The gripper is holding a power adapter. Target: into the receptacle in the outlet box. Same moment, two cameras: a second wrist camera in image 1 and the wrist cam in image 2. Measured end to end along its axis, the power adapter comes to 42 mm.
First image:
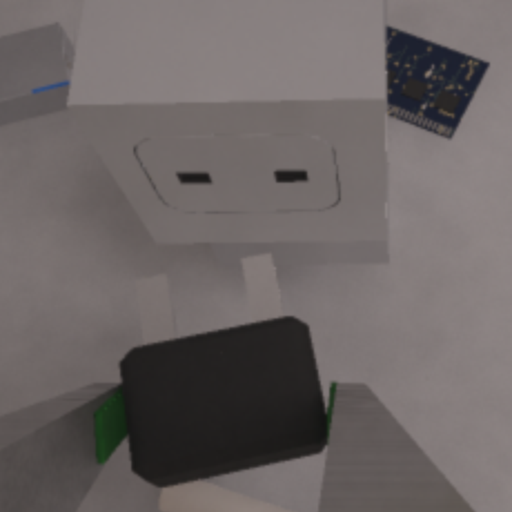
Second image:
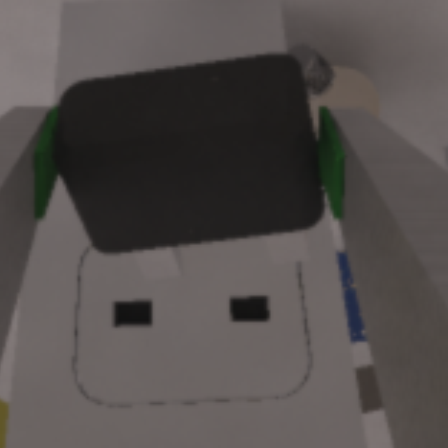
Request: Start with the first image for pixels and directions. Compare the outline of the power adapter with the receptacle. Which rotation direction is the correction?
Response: Counterclockwise
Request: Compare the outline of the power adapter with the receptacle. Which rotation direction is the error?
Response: Clockwise
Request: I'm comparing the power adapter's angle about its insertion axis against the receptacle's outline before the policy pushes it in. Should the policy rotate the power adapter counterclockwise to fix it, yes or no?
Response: Yes.
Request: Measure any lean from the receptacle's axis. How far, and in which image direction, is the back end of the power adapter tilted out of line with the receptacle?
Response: 13° to the right
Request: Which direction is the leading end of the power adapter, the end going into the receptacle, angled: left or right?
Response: left
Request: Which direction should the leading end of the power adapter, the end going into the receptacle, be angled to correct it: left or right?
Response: right
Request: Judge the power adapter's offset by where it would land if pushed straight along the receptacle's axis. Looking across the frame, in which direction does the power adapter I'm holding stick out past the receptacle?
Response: To the left.
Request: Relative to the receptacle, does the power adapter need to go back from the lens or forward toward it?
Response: Back from the lens, 3.3 mm.
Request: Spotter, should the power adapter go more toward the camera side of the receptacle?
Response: No
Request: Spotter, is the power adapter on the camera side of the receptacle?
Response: Yes
